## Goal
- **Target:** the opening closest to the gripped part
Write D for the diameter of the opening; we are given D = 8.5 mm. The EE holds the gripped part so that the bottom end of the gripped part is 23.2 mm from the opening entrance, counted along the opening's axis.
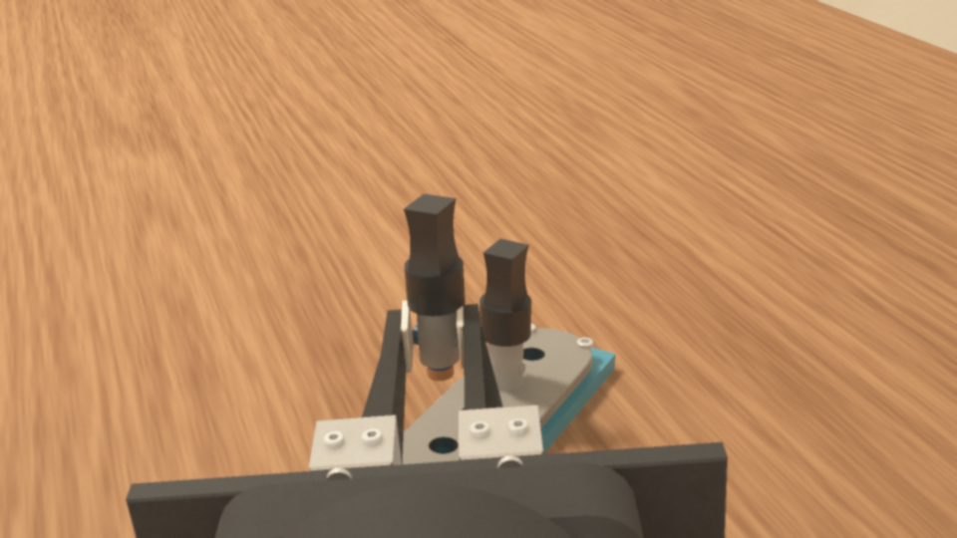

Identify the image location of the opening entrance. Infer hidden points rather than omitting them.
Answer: (443, 445)
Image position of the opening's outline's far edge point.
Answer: (443, 436)
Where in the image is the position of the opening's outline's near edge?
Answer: (443, 454)
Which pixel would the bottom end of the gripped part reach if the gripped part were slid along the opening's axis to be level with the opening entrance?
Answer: (442, 445)
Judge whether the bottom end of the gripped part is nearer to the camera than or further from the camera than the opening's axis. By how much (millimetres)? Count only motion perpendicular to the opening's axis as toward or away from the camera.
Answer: Nearer, 0.3 mm
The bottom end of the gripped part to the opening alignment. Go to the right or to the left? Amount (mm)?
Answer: Right, 0.4 mm
